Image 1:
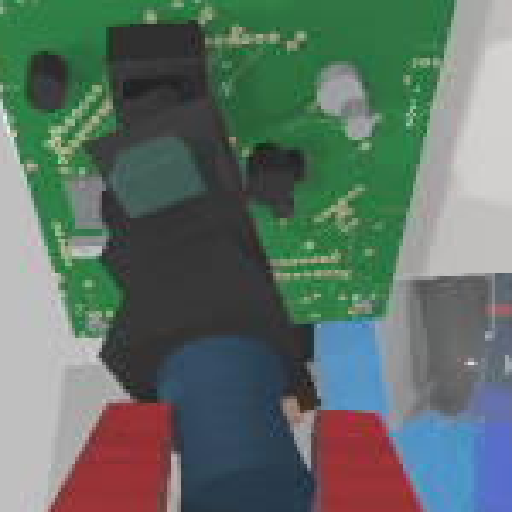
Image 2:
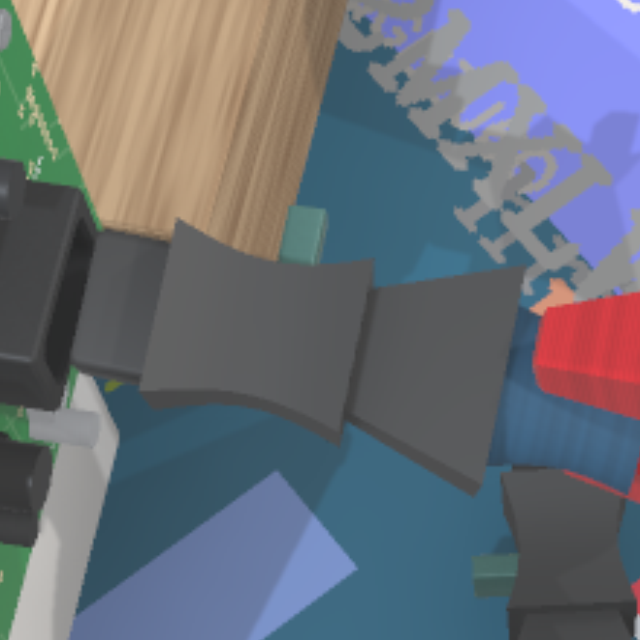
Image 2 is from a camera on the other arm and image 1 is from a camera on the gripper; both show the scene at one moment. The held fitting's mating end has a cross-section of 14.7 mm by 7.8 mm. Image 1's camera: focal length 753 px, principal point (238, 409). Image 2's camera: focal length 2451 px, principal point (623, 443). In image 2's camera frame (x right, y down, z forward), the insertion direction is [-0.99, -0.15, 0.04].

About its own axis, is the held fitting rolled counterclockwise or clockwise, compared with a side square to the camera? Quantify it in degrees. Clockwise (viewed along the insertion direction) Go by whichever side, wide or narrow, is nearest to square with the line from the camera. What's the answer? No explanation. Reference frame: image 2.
Clockwise, 7 degrees

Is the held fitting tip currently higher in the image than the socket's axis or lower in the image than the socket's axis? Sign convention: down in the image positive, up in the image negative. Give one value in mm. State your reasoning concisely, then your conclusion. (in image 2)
Tip at (88, 300), socket at (70, 301)
Gap along the axis ≈ 1.8 mm
Pushed straight in, it lands at (71, 298)
Its miss has a component of 3.2 px up in the image
Scale that way ≈ 9.68 px/mm
Offset = 3.2 / 9.68 = 0.3 mm
Answer: -0.3

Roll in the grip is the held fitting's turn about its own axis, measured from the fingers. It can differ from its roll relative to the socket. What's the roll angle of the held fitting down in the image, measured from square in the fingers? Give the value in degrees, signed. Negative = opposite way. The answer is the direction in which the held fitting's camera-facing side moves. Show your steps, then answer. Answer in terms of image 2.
Across its tip, its midline runs from (73, 366) to (102, 235)
Square in the fingers, that would run from (71, 361) to (103, 241)
So it's rolled about 17° down in the image
Answer: 17

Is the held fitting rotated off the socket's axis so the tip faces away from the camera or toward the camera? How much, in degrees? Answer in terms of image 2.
Toward, 7 degrees

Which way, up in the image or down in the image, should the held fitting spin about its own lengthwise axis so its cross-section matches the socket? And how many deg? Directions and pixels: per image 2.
Up, 15 degrees

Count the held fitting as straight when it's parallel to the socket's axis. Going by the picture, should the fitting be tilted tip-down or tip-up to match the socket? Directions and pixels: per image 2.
tip-down

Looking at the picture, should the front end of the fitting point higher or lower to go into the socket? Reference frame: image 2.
lower
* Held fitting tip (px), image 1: (162, 135)
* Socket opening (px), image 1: (162, 128)
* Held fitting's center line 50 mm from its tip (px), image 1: (234, 436)
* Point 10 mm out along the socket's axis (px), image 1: (164, 176)
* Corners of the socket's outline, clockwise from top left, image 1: (124, 81), (188, 77), (196, 170), (139, 174)
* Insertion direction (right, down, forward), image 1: [-0.07, -0.84, 0.54]
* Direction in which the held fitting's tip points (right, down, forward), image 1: [-0.20, -0.82, 0.53]
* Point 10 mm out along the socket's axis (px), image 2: (165, 315)
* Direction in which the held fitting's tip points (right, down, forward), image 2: [-0.98, -0.20, -0.09]
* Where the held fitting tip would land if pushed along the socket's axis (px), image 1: (162, 126)
